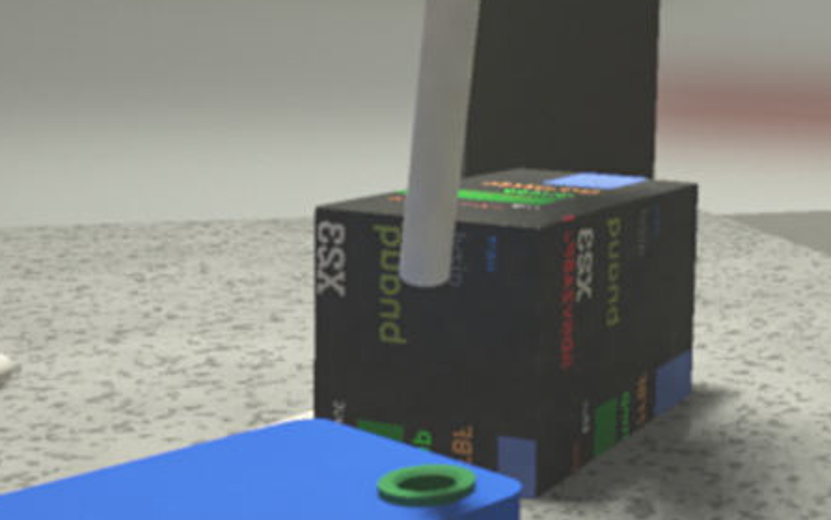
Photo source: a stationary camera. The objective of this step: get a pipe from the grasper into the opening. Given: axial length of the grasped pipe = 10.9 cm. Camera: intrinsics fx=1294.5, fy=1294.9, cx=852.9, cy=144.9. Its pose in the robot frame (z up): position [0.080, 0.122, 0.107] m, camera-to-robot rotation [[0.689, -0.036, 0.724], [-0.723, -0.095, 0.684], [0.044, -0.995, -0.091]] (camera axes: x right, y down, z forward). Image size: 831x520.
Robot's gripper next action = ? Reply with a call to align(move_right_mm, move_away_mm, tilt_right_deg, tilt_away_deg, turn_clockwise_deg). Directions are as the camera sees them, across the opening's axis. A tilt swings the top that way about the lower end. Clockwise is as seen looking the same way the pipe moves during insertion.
align(1.2, 0.0, -4, 20, 0)
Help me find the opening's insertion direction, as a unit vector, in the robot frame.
[0.00, 0.00, -1.00]
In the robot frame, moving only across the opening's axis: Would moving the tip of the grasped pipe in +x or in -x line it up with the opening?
+x
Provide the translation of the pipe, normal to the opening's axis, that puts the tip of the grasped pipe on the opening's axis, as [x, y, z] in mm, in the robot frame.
[1.0, -0.6, 0.0]
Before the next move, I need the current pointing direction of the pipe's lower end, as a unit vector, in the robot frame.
[0.10, 0.33, -0.94]
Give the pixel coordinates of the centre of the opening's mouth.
(427, 479)
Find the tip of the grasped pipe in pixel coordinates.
(424, 273)
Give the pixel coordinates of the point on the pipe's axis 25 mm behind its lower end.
(435, 166)
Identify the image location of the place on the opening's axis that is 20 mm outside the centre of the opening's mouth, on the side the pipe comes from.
(428, 386)
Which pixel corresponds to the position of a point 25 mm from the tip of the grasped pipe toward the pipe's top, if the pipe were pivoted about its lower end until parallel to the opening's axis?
(425, 153)
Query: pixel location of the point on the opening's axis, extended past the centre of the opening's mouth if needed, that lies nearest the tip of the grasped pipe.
(430, 273)
